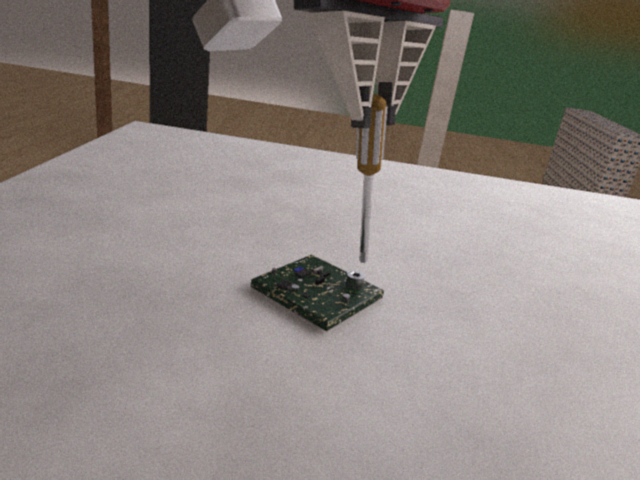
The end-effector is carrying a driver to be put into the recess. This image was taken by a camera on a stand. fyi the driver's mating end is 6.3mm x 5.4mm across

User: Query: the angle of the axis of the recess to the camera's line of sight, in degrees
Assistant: 62.5

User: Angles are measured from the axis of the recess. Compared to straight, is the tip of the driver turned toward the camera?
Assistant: No

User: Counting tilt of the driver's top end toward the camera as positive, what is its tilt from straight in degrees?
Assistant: 16.1°

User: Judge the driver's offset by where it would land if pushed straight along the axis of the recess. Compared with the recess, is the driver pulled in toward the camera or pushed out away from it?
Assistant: Pushed out

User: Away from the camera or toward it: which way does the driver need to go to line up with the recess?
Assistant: toward

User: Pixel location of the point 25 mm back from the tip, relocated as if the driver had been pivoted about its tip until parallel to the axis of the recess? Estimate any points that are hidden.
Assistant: (369,229)

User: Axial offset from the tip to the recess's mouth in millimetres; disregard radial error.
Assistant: 7.4 mm

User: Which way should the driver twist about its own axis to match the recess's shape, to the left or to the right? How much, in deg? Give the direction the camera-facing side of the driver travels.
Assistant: Hard to tell from this view: probably between 34.0° left and 19.0° right. A closer look or another angle would help.

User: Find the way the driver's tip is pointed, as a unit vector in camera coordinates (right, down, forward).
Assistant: [0.01, 0.77, 0.64]

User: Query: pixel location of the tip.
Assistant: (363,260)

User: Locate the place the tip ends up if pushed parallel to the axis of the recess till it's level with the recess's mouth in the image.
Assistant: (361,270)

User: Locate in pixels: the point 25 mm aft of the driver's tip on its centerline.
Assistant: (365,233)

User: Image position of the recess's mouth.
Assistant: (356,274)

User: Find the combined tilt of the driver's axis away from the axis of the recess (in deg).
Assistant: 16.9
